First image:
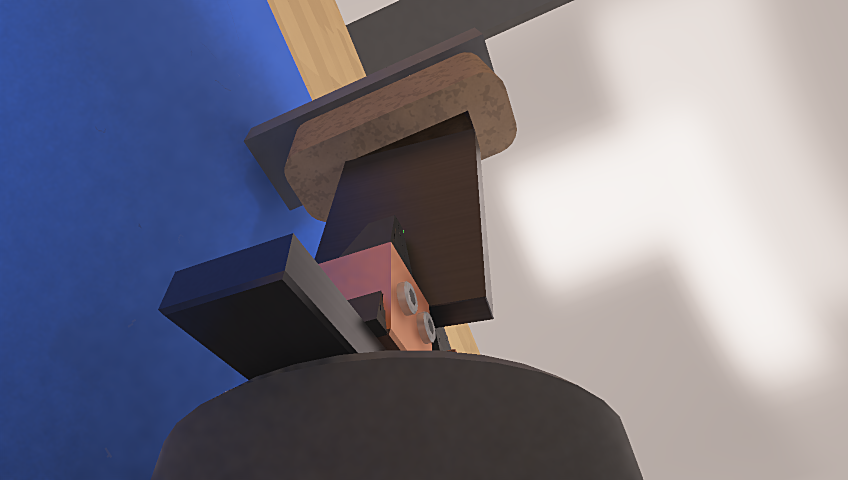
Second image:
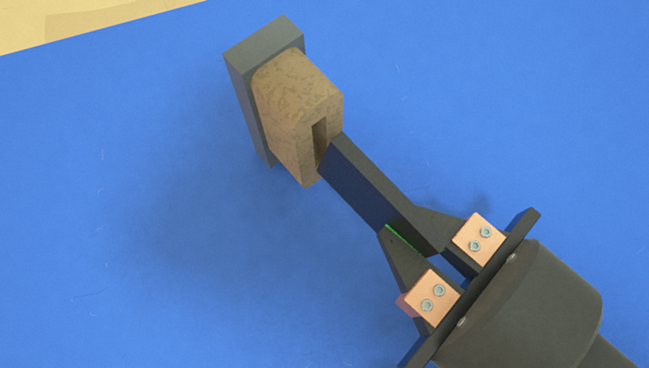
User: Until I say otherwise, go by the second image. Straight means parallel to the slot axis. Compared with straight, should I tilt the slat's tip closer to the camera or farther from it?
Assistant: Farther from the camera.
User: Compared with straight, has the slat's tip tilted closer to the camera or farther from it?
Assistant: Closer to the camera.
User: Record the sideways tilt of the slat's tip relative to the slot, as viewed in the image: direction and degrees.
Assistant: Left, 1.6°
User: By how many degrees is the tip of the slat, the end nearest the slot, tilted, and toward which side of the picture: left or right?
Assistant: 1.6° to the left
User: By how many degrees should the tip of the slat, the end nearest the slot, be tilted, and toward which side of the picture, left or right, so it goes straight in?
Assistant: 1.6° to the right
